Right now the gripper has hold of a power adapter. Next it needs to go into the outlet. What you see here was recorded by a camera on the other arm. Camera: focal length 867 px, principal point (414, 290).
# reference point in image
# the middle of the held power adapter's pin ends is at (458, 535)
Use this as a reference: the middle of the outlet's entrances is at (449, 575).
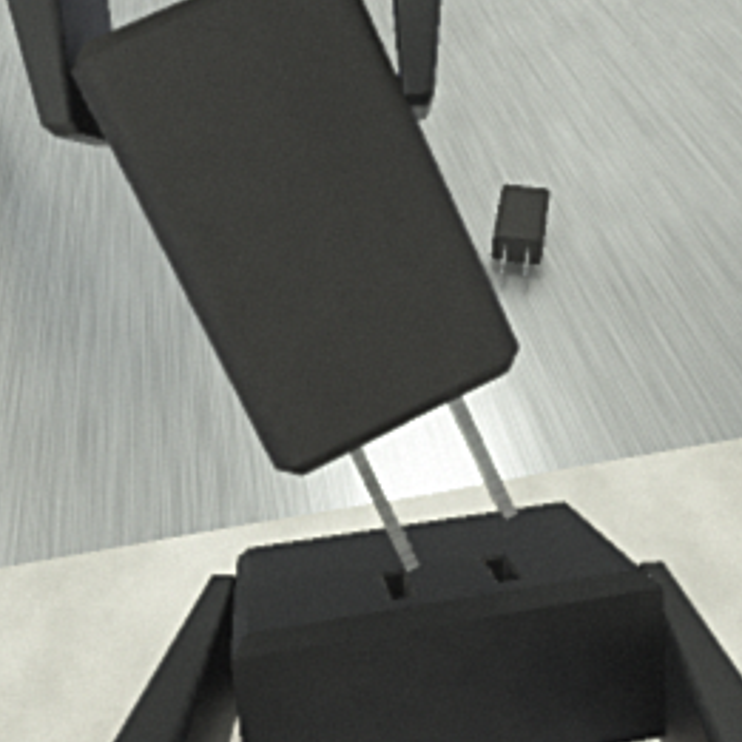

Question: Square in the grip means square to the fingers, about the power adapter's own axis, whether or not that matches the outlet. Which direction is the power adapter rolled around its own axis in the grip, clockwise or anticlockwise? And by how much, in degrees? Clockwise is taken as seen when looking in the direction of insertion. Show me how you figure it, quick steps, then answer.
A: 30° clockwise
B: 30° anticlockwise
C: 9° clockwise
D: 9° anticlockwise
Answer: Across its tip, its midline runs from (404, 563) to (511, 507)
Square in the fingers, that would run from (403, 559) to (513, 510)
So it's rolled about 9° anticlockwise
Answer: D

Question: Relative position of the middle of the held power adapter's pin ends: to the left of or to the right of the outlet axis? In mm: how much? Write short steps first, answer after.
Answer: Tip at (458, 535), outlet at (449, 575)
Gap along the axis ≈ 5.3 mm
Pushed straight in, it lands at (462, 578)
Its miss has a component of 12.0 px to the right
Scale that way ≈ 8.41 px/mm
Offset = 12.0 / 8.41 = 1.4 mm
Answer: 1.4 mm right

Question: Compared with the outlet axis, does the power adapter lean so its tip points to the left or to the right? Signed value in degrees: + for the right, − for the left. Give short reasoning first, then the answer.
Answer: Tip at (458, 535)
50 mm back along its center line: (270, 144)
If it were straight, that would be at (423, 105)
The difference has a component of 153.0 px to the left
At about 8.99 px/mm, that's 153.0 / 8.99 = 17.0 mm
Its back end leans asin(17.0 / 50) = 20° that way, so its tip points to the right
Answer: +20

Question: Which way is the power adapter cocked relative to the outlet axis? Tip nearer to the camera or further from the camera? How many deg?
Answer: 4° further
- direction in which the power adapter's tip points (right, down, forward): [0.42, 0.90, 0.15]
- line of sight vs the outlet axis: 67°
